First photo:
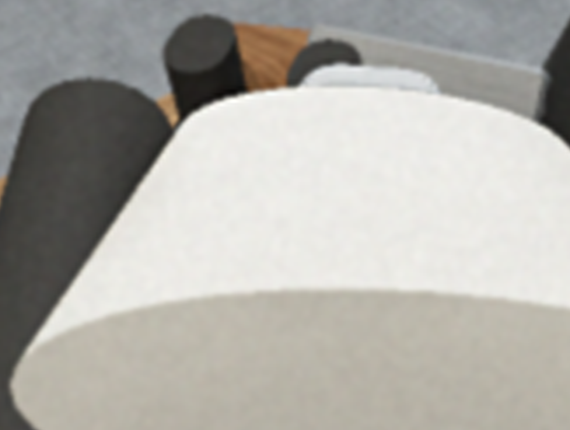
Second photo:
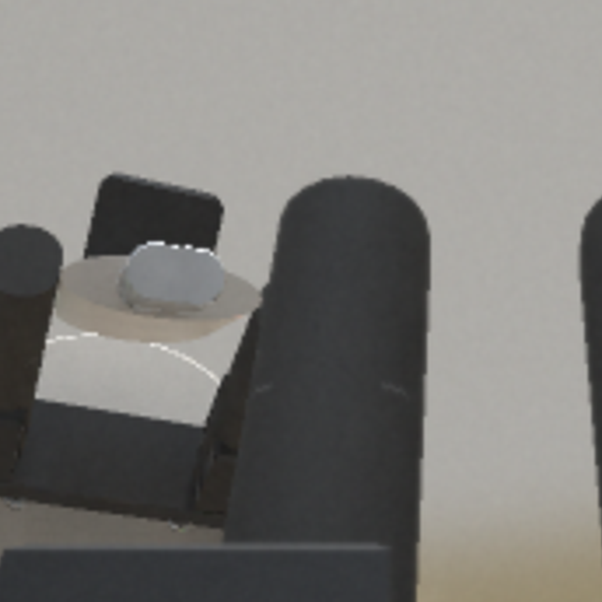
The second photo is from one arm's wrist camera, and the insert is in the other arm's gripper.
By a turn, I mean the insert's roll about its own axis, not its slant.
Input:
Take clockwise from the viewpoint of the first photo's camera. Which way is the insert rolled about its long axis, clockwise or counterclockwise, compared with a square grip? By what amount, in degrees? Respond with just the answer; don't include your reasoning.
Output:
Clockwise, 4°
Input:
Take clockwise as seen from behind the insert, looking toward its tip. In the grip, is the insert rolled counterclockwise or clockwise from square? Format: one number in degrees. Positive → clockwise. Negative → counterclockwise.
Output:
4
